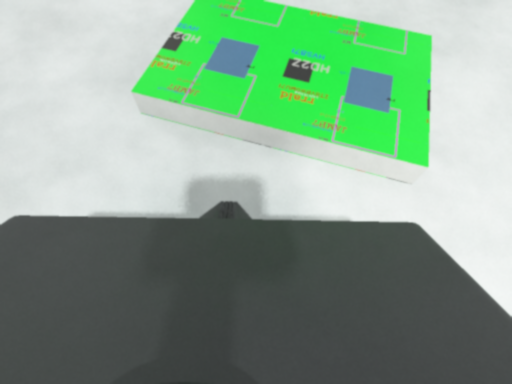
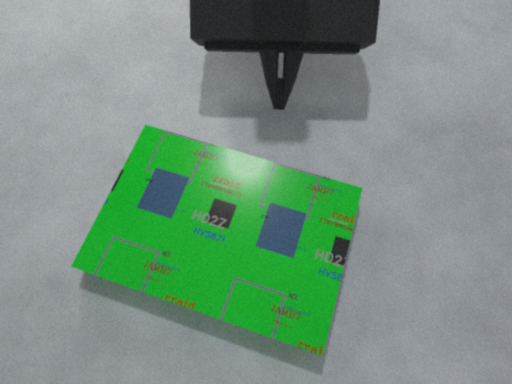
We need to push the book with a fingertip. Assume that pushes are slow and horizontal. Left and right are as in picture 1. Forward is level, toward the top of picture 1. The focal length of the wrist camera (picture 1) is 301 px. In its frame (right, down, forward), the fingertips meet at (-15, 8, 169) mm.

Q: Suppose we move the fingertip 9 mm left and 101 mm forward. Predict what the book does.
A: It slides, and turns clockwise by about 20° (seen from above).
